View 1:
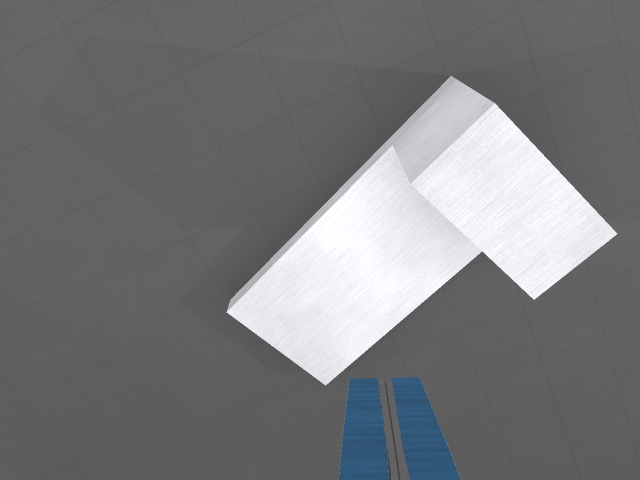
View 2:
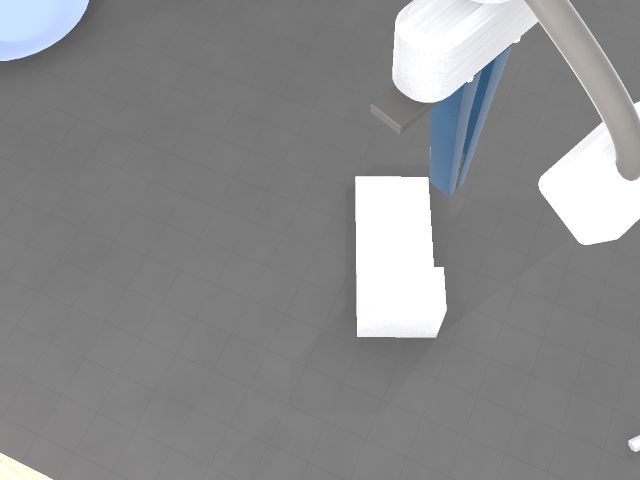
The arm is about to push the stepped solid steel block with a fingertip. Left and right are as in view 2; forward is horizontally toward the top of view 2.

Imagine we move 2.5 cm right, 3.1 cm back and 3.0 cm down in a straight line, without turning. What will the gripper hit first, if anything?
Nothing
